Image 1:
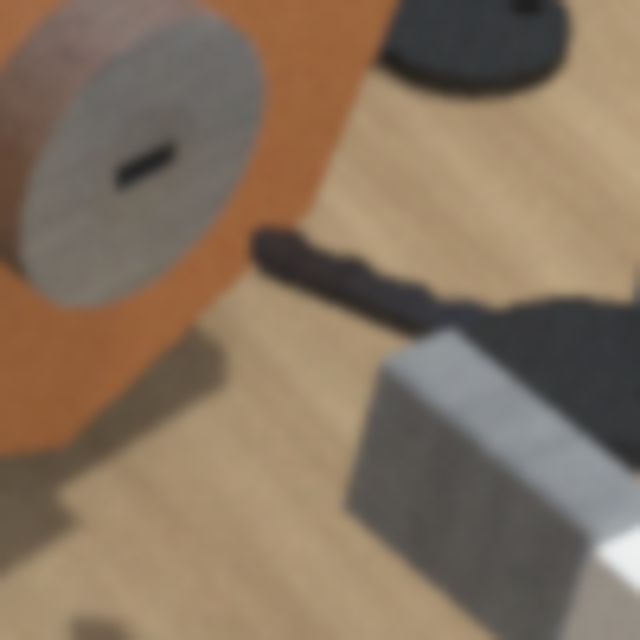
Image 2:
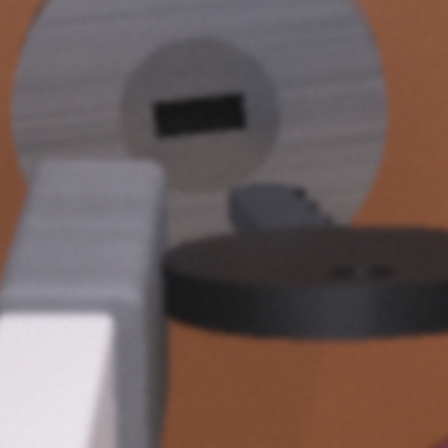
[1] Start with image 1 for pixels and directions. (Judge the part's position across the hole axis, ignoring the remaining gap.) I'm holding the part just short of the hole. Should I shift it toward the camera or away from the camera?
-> I should shift it toward the camera.

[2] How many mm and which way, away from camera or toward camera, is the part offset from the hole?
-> 6.1 mm away from the camera.

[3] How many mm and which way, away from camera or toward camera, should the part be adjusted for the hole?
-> 6.1 mm toward the camera.

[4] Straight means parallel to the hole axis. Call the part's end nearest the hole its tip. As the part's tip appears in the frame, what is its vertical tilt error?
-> Tip tilted down

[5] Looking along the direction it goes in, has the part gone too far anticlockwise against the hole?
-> No

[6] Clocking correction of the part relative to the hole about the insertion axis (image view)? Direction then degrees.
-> CCW 6 deg

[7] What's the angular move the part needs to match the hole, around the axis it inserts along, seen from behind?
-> 6 degrees counterclockwise
